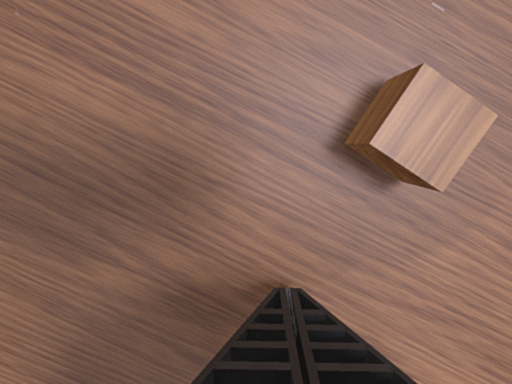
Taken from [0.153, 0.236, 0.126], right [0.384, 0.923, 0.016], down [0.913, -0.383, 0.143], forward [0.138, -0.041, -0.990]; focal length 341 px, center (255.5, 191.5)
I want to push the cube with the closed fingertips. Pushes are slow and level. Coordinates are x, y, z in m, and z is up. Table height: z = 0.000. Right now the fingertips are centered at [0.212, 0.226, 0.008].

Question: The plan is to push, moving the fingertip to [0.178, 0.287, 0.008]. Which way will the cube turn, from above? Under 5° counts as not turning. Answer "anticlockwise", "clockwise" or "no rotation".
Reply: anticlockwise

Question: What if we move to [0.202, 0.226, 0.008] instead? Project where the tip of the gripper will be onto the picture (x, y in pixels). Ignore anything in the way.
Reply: [275, 278]
